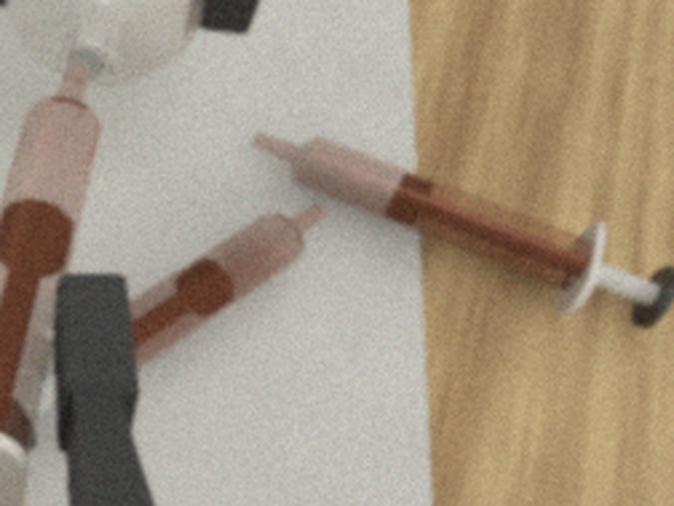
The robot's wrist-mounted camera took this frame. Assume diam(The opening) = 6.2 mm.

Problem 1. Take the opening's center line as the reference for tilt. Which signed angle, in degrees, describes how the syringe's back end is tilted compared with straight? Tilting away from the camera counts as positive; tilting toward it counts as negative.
+5.1°
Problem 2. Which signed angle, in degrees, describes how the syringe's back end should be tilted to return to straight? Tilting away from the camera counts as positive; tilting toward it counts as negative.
-5.1°
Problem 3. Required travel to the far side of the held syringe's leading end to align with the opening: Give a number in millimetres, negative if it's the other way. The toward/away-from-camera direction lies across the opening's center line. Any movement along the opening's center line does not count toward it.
-0.4
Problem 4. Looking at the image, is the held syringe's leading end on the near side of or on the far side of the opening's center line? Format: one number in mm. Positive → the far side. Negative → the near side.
+0.4
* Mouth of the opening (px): (85, 65)
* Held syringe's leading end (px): (76, 70)
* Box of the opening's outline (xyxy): [67, 49, 103, 80]
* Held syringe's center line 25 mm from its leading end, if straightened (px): (50, 168)
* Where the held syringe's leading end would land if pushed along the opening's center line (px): (78, 65)
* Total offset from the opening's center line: 1.2 mm
